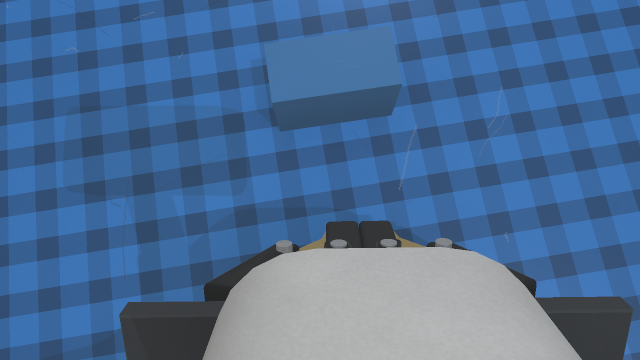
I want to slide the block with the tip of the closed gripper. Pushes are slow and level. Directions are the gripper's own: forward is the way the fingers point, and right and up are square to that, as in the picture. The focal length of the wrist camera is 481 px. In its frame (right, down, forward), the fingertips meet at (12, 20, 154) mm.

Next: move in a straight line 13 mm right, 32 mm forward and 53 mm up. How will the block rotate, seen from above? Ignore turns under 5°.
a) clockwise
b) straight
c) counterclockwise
c

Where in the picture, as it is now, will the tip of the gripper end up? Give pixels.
(390, 65)

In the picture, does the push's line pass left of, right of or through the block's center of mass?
Right of it

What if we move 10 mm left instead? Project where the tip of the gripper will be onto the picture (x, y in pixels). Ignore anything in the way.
(326, 243)

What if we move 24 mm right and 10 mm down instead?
(432, 270)

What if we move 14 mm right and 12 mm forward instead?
(398, 227)

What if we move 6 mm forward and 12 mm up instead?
(357, 200)

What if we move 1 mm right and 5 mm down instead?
(361, 257)
